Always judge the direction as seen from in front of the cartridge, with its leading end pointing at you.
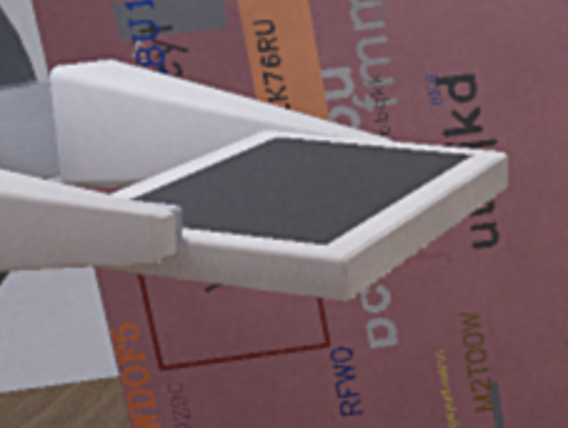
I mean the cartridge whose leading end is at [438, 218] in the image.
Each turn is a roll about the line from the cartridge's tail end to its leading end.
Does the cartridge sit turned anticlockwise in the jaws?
Yes

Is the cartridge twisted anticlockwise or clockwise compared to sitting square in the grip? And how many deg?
Anticlockwise, 6°
